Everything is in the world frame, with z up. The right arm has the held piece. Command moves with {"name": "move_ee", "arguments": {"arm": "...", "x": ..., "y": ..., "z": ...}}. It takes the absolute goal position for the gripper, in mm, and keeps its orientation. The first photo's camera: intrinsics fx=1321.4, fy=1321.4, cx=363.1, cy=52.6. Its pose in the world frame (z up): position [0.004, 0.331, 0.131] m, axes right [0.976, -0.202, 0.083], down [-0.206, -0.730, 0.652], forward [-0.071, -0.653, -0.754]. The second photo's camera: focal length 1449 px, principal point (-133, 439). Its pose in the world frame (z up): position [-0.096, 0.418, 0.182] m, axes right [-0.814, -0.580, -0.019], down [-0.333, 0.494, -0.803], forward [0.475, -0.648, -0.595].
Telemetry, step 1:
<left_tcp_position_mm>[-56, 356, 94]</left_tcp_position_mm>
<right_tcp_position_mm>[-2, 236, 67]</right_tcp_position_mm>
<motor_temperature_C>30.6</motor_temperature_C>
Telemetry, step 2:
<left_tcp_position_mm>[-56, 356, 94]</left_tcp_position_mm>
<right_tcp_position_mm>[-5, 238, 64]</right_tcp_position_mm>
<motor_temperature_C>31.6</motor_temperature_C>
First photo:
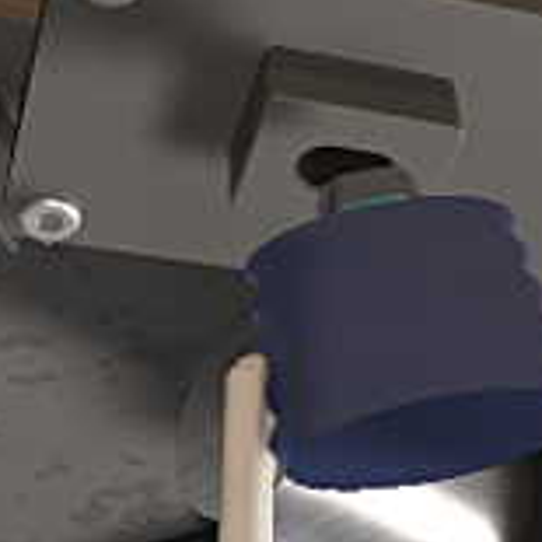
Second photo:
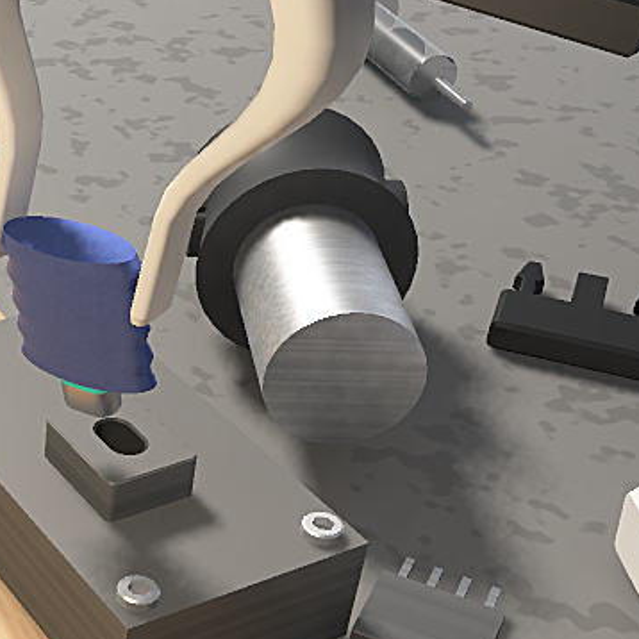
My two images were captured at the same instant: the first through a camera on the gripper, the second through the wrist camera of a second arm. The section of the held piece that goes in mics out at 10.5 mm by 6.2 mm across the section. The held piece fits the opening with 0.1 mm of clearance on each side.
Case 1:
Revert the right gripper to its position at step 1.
{"name": "move_ee", "arguments": {"arm": "right", "x": -2, "y": 236, "z": 67}}
